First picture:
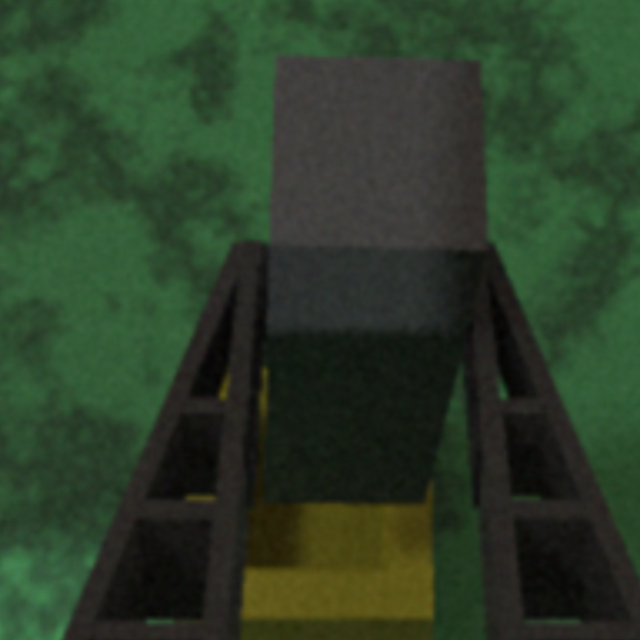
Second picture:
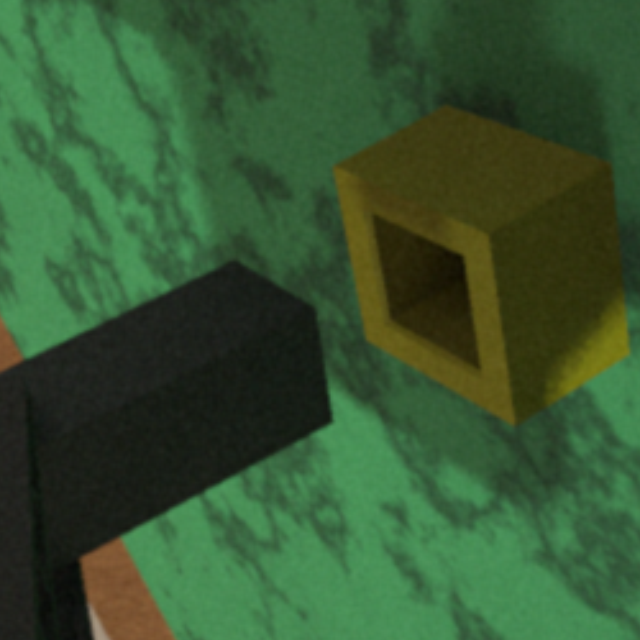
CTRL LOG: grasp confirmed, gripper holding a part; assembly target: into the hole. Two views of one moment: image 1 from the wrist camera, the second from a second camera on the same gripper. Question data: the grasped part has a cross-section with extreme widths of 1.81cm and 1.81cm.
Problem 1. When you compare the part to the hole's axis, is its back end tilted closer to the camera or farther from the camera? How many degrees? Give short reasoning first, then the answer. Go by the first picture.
If it were straight, the part would be seen about 19° from end-on
It's seen about 20° from end-on
Its back end leans 20 - 19 = 1° farther from the camera, so its tip points closer to the camera
=> farther, 1°
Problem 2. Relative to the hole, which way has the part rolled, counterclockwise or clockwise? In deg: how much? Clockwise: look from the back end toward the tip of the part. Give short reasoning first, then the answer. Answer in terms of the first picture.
Across its tip, its midline runs from [264, 424] to [422, 426]
Matched to the hole, that would run from [264, 424] to [422, 426]
So it's rolled about 0°
=> 0°
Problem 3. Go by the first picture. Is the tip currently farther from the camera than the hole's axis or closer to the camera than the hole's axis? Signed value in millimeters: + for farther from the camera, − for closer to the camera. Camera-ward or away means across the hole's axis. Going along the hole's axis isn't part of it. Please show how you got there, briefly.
The first picture: tip at [344, 425], hole at [305, 488]
The second picture: tip at [283, 339], hole at [421, 292]
Let g be the gap along the axis, d the offset away from the first picture's camera, and s the offset to the right in the first picture
s ≈ 5.0 mm
In the first picture it looks 6.5 mm out along the axis: 0.3 g + 0.95 d - 0.03 s = 6.5
In the second picture it looks 18.8 mm out along the axis: 0.87 g + 0.4 d - 0.29 s = 18.8
Solving: g = 23.5 mm, d = -0.4 mm
=> -0.4
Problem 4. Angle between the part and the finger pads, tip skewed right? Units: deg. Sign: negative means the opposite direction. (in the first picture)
-3
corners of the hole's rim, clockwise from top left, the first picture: [231, 414], [381, 414], [382, 567], [225, 567]
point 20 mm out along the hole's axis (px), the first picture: [300, 435]
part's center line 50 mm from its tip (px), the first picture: [367, 237]
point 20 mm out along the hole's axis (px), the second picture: [310, 357]
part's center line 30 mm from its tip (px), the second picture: [94, 434]
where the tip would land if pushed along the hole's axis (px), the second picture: [416, 263]
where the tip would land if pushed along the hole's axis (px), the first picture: [345, 489]
